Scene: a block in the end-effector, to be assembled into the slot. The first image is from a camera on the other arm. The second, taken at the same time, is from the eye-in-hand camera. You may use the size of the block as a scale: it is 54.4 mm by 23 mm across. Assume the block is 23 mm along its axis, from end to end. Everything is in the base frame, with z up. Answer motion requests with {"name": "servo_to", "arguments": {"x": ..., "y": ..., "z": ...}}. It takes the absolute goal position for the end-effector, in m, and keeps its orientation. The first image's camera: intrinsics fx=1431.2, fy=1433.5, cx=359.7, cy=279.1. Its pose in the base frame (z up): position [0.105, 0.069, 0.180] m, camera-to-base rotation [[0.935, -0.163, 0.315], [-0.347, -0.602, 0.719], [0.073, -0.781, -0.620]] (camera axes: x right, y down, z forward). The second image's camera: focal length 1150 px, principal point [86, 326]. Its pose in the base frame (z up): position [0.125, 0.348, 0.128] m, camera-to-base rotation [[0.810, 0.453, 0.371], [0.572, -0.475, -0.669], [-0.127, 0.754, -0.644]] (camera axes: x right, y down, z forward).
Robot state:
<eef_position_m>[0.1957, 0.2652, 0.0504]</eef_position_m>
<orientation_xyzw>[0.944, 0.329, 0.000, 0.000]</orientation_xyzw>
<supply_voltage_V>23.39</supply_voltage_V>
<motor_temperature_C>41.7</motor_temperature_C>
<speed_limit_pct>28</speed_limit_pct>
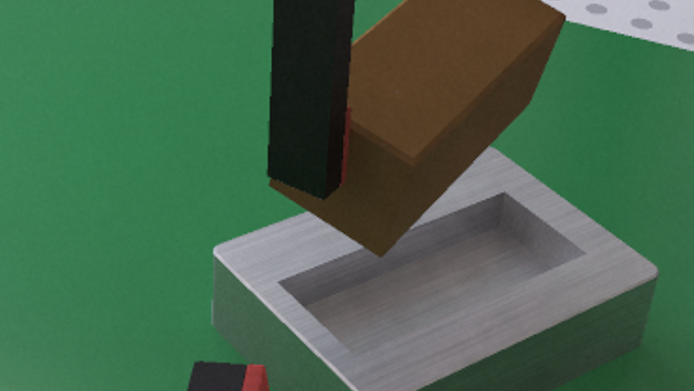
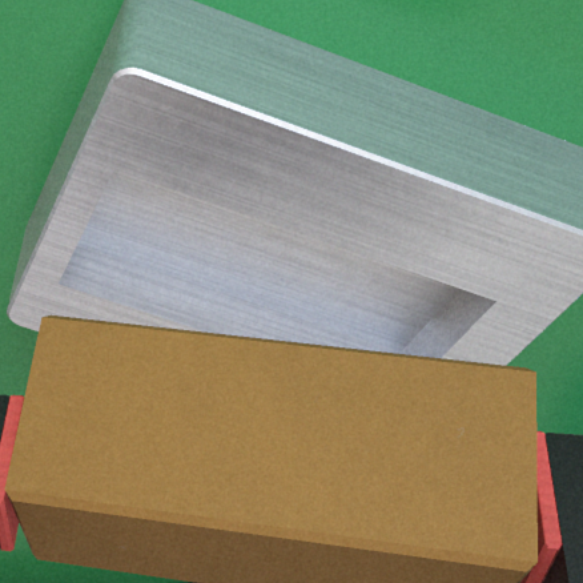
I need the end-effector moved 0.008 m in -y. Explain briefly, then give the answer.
Now at [0.1957, 0.2652, 0.0504]
Move by [0.0000, -0.0080, 0.0000]
x: 0.1957 + 0.0000 = 0.1957
y: 0.2652 - 0.0080 = 0.2572
z: 0.0504 + 0.0000 = 0.0504
Answer: {"name": "servo_to", "arguments": {"x": 0.1957, "y": 0.2572, "z": 0.0504}}

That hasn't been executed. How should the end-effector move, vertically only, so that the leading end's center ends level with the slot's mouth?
{"name": "servo_to", "arguments": {"x": 0.1957, "y": 0.2652, "z": 0.0274}}
